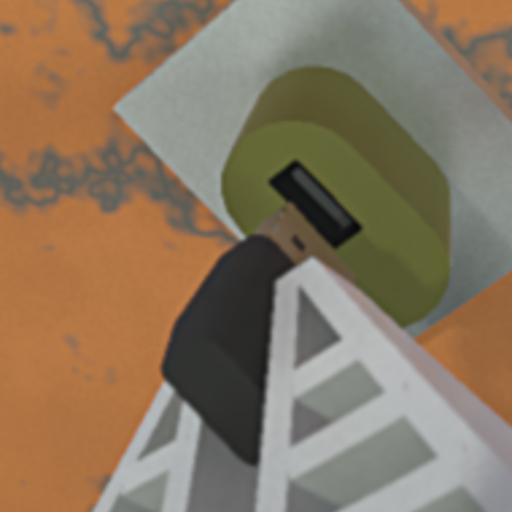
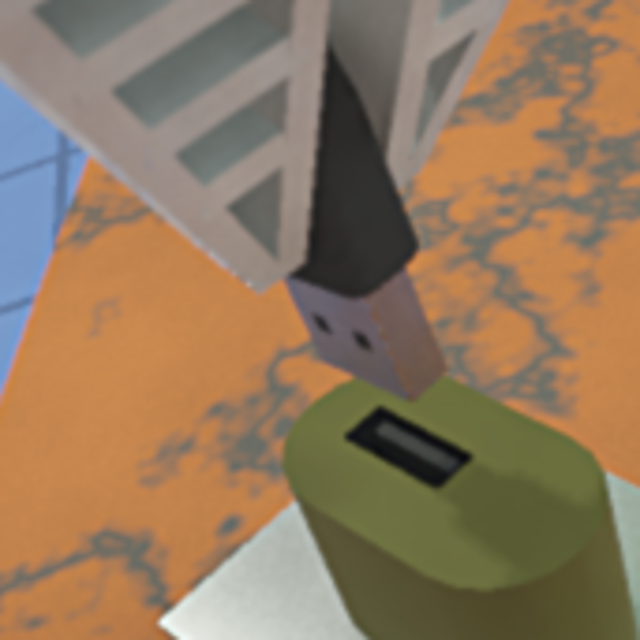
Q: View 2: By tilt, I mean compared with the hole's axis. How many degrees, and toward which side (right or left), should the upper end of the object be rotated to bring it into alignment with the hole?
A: 4° to the right

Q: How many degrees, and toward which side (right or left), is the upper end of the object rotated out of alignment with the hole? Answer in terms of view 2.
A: 4° to the left

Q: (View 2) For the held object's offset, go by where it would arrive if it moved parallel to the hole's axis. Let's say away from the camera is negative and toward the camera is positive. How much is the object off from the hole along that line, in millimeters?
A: +0.8 mm

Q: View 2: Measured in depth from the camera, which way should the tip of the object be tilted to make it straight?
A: Away from the camera

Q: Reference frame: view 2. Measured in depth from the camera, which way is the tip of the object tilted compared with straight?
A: Toward the camera

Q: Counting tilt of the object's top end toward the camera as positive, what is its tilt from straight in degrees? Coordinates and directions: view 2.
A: -4°
